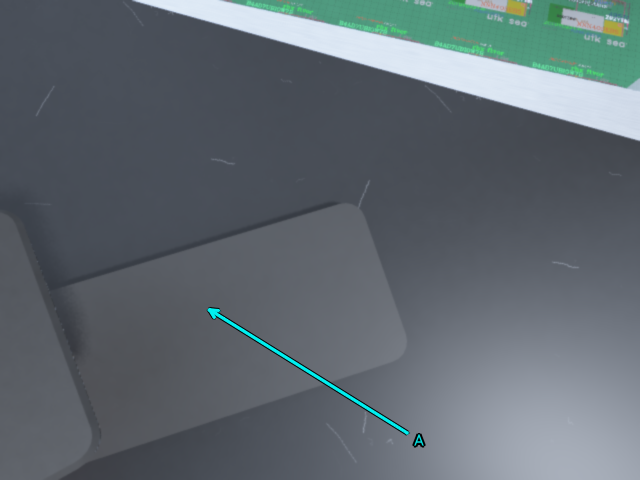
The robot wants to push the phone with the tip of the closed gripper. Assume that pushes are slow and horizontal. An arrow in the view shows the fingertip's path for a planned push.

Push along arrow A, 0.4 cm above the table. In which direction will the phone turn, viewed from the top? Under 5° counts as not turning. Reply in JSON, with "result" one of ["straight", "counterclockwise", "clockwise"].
{"result": "counterclockwise"}
